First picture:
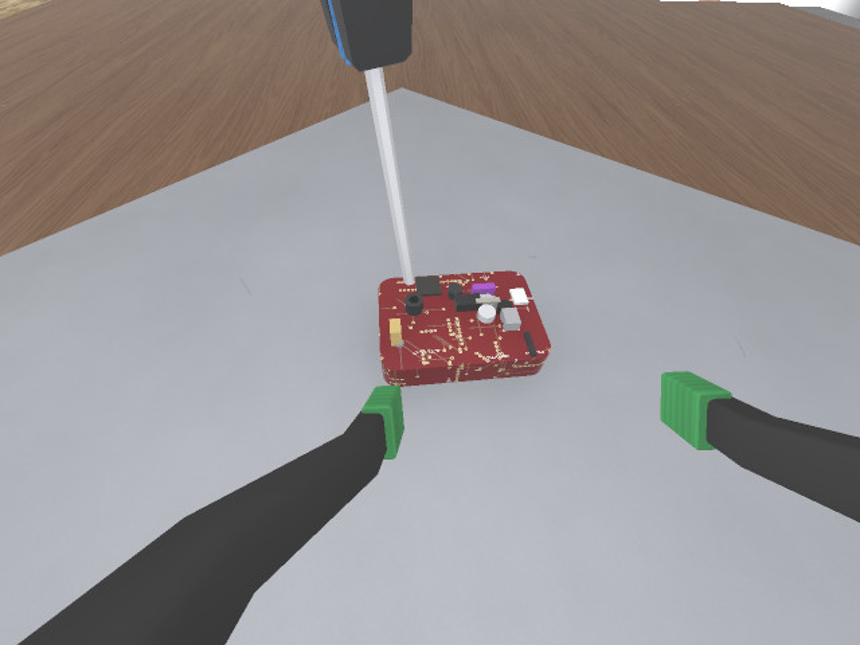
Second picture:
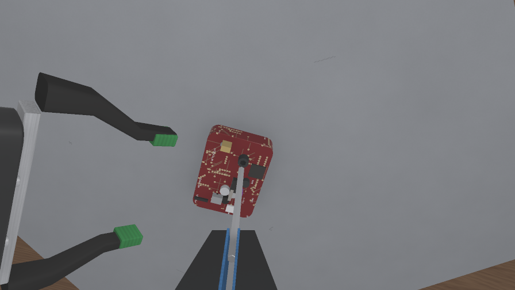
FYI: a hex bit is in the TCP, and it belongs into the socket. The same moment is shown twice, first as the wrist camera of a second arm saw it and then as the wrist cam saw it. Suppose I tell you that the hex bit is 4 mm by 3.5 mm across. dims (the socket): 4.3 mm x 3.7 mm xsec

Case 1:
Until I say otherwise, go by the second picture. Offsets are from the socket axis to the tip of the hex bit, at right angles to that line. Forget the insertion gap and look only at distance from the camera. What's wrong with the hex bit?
Too close to the camera.
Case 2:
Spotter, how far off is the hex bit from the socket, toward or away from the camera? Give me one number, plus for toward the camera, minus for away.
+2 mm
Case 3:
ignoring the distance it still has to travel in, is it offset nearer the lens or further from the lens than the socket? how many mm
nearer the lens, 2 mm
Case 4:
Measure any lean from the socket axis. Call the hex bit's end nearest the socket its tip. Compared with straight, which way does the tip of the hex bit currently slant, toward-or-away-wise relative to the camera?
Away from the camera
